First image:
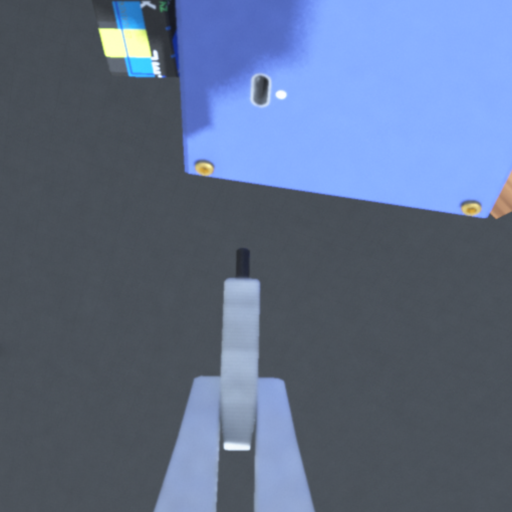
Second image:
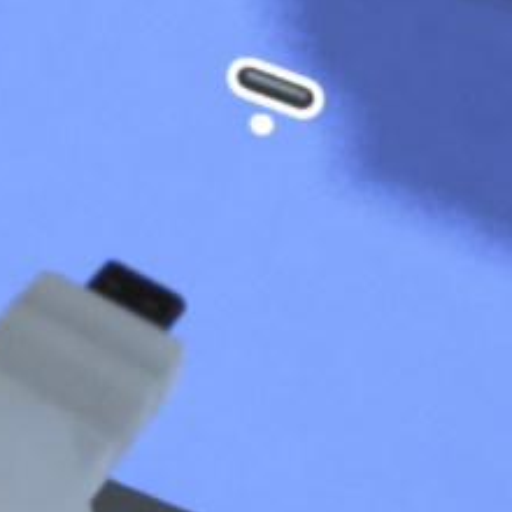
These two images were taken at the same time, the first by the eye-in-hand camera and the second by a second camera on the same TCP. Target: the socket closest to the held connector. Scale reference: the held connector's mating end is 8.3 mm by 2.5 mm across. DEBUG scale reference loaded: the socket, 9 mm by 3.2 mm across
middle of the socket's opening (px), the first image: (260, 90)
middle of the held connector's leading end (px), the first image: (243, 255)
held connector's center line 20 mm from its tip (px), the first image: (239, 358)
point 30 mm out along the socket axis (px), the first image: (237, 203)
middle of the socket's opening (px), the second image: (275, 87)
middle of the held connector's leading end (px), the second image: (145, 285)
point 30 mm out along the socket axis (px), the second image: (214, 224)
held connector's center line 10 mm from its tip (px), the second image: (91, 349)
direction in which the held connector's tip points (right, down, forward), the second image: [0.49, -0.47, 0.73]
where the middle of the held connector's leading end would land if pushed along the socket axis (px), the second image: (236, 97)
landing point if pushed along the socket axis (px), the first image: (272, 103)
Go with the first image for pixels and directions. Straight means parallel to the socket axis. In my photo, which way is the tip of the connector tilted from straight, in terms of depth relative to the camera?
Toward the camera
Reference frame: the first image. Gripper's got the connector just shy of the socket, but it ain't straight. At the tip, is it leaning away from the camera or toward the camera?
Toward
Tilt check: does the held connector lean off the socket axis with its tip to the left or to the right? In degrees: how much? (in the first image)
left, 8.6°
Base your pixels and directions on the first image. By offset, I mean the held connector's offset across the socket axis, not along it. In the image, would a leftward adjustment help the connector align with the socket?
Yes
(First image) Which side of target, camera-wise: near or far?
Far.
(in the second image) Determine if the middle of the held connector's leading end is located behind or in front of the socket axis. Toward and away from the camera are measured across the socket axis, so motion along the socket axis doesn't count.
behind
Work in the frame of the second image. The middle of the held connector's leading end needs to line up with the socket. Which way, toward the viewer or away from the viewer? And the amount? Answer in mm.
toward, 2.9 mm
